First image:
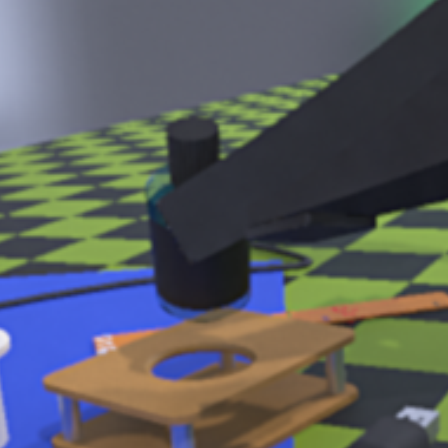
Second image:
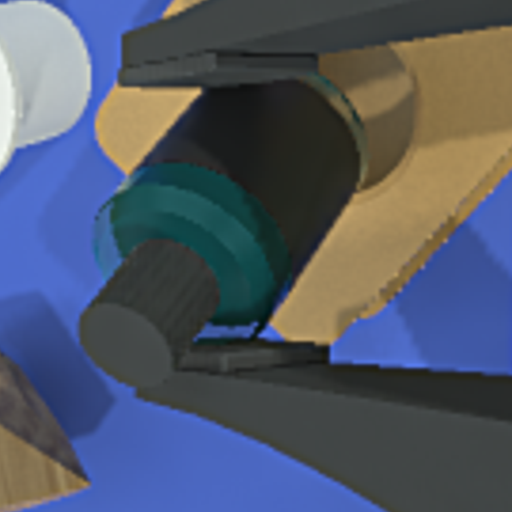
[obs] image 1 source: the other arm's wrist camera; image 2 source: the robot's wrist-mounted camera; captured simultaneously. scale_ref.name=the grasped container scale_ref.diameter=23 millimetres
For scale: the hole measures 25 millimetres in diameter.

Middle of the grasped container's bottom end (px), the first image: [204, 298]
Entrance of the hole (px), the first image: [200, 361]
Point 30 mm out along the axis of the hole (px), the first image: [189, 241]
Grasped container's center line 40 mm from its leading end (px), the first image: [193, 148]
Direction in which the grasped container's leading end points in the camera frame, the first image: [0.03, 0.76, 0.65]
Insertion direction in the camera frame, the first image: [0.07, 0.94, 0.35]
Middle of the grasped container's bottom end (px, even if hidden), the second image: [288, 128]
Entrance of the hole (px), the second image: [326, 108]
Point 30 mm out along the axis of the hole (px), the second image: [217, 150]
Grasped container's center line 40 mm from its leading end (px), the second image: [145, 318]
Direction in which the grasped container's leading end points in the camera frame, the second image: [0.47, -0.56, 0.69]
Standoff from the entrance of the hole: 16 mm
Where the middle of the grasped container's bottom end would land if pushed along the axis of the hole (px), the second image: [341, 107]
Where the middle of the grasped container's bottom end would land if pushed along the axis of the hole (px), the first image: [209, 360]
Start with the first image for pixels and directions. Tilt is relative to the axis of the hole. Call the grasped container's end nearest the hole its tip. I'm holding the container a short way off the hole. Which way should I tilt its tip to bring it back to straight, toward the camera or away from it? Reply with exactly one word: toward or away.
toward
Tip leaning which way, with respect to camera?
Away from the camera.
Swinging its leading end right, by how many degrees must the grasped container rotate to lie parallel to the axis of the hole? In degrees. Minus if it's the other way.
1
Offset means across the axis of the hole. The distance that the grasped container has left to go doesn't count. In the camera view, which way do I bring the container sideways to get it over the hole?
To the left
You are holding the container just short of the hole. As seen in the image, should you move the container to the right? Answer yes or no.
No
